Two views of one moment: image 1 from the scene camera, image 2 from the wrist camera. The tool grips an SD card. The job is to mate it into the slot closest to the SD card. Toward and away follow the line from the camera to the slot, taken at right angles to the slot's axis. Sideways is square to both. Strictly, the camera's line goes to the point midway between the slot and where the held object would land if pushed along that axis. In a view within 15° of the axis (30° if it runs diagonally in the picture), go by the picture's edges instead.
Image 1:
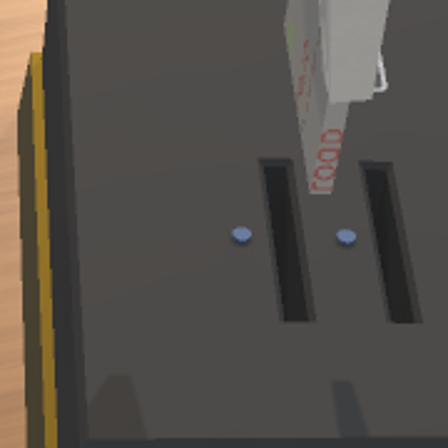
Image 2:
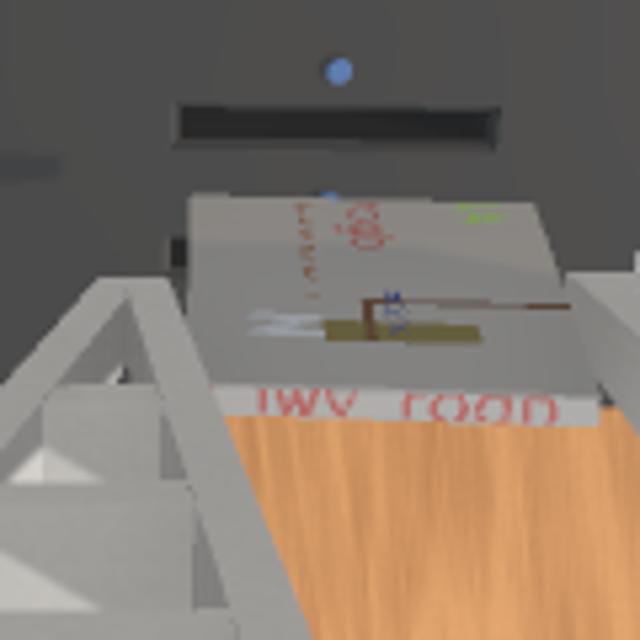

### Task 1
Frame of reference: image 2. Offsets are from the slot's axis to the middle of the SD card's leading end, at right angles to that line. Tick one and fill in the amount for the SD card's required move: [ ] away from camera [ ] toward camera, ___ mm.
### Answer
Away from camera, 1.0 mm

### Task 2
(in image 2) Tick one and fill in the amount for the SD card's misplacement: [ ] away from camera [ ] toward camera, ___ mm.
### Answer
Toward camera, 1.0 mm

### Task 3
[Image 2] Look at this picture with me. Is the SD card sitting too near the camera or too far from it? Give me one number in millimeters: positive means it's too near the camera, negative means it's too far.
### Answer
+1.0 mm

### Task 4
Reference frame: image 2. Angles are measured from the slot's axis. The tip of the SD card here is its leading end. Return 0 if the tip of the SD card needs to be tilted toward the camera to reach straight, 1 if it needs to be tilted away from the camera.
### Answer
0

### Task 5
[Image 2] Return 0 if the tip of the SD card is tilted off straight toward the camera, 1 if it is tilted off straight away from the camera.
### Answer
1

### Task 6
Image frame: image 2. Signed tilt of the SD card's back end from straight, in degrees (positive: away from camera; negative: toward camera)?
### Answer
-4°

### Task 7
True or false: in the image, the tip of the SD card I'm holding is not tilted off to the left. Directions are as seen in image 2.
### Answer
True

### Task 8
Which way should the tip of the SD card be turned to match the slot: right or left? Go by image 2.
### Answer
Left

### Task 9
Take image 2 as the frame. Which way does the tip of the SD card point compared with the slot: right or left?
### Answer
Right

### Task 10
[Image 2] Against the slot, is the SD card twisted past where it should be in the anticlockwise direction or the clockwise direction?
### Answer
anticlockwise

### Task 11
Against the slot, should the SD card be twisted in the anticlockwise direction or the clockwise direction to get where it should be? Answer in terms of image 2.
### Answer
clockwise

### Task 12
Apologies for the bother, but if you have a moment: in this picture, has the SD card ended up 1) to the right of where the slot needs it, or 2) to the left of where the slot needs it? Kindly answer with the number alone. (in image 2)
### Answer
2

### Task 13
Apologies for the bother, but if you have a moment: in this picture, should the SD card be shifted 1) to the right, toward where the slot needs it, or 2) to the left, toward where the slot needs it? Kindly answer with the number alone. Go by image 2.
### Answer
1
